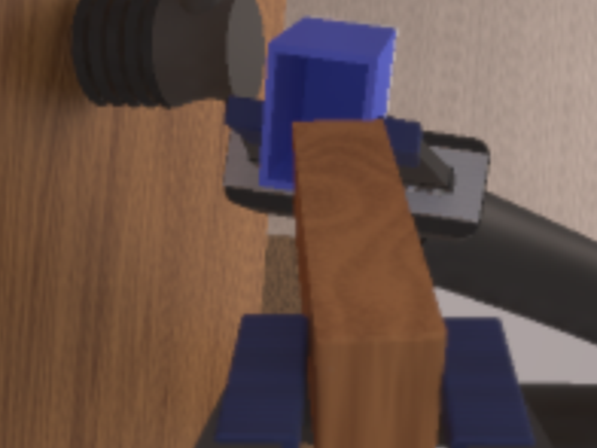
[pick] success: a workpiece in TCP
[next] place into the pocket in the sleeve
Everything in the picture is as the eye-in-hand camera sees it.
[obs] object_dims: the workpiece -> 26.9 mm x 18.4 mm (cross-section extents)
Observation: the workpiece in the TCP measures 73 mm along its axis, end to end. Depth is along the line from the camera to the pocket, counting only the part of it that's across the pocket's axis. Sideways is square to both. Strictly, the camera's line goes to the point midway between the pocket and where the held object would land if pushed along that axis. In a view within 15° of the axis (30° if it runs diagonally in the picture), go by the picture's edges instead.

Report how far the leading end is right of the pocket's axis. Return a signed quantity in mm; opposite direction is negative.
+9.9
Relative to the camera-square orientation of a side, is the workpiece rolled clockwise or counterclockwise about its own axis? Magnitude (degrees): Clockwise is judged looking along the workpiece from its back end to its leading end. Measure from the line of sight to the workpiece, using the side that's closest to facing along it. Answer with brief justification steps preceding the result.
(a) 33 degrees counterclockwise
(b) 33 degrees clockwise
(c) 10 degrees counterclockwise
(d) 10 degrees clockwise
Across its leading end, its midline runs from x=297, y=179 to x=376, y=176
Square to the camera, that would run from x=297, y=185 to x=376, y=170
So it's rolled about 10° clockwise
Final answer: d
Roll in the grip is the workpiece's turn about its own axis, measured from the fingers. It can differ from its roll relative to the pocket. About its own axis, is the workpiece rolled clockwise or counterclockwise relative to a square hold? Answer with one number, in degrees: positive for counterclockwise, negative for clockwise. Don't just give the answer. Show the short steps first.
Across its leading end, its midline runs from x=297, y=179 to x=376, y=176
Square in the fingers, that would run from x=297, y=179 to x=376, y=176
So it's rolled about 0°
Final answer: 0
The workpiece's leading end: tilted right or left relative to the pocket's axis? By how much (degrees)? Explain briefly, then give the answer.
Leading end at x=337, y=177
50 mm back along its center line: x=362, y=317
If it were straight, that would be at x=291, y=266
The difference has a component of 88.1 px right
At about 6.03 px/mm, that's 88.1 / 6.03 = 14.6 mm
Its back end leans asin(14.6 / 50) = 17° that way, so its leading end points left
Final answer: Left, 17 degrees
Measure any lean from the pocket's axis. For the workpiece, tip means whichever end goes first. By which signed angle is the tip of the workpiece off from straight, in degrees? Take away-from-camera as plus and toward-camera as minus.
-3°
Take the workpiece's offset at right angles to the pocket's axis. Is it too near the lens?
No
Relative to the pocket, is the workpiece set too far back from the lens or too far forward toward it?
Too far back from the lens, 3.5 mm.
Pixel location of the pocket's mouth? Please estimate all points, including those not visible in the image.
x=316, y=123
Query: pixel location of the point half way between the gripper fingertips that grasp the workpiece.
x=371, y=333
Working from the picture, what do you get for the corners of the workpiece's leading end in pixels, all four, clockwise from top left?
x=295, y=123, x=378, y=121, x=374, y=228, x=298, y=230
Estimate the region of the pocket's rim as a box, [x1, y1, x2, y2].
[267, 52, 368, 191]
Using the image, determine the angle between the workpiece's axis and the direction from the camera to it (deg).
28 degrees
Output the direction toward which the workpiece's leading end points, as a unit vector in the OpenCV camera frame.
[-0.10, -0.56, 0.82]
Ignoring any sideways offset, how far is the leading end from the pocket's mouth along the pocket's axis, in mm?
13.9 mm
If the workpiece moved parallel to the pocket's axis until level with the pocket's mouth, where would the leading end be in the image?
x=346, y=160
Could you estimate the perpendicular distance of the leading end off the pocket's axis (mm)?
10.5 mm
